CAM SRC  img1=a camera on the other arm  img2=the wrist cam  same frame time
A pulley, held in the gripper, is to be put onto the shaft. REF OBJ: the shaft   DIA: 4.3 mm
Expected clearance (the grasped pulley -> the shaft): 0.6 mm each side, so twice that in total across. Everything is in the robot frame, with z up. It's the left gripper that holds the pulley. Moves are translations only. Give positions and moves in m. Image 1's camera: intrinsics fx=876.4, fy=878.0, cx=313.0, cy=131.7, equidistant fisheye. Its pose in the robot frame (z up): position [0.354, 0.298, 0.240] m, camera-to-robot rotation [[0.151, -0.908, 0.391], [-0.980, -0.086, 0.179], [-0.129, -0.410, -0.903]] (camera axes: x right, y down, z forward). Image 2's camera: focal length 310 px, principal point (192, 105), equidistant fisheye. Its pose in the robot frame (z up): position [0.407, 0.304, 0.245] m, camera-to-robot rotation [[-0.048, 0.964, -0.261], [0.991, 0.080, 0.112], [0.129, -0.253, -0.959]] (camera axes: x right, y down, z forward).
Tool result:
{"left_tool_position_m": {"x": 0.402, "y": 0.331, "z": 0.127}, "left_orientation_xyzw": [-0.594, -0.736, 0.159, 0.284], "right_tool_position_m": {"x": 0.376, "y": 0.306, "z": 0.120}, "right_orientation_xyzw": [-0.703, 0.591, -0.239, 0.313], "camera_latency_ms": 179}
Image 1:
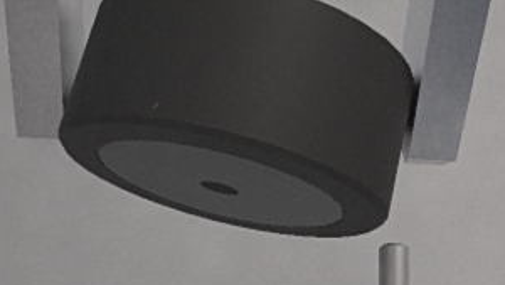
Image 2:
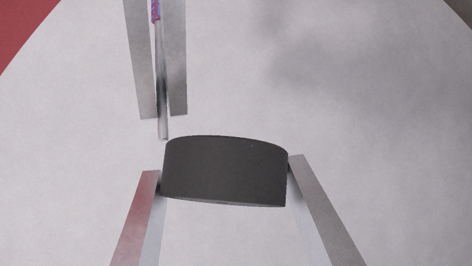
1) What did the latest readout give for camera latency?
179 ms
